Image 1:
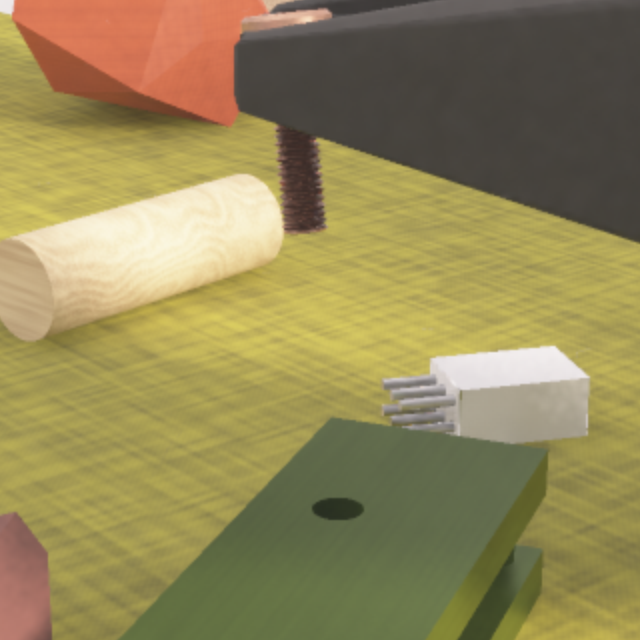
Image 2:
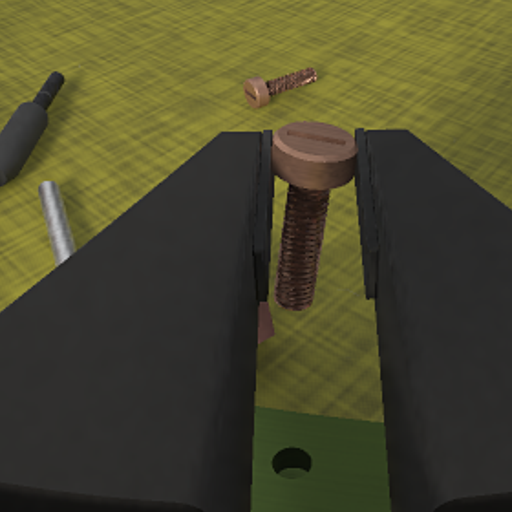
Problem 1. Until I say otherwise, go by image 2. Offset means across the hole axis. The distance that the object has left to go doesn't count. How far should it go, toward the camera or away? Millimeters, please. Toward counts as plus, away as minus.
+4.5 mm

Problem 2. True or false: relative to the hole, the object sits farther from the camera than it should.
True

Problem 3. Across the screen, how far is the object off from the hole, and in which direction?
1.6 mm to the right

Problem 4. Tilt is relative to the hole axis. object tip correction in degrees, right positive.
8

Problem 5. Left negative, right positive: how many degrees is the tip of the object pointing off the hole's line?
-8°

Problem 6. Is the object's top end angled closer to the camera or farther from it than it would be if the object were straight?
It's angled farther from the camera.

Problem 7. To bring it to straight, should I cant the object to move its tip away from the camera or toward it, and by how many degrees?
Tip away from the camera, 6°

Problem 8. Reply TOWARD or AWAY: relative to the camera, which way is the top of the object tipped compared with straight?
AWAY
